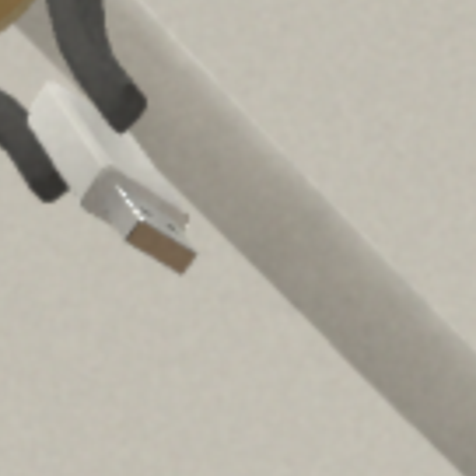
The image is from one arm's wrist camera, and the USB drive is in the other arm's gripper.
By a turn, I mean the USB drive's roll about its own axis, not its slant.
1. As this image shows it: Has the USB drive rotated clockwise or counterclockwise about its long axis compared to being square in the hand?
counterclockwise
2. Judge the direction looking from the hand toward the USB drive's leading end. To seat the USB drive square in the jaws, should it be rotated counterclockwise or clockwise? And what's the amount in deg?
counterclockwise, 12°
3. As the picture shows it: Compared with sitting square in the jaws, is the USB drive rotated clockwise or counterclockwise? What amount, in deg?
counterclockwise, 12°
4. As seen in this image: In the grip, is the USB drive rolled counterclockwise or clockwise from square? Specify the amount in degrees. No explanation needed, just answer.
counterclockwise, 12°
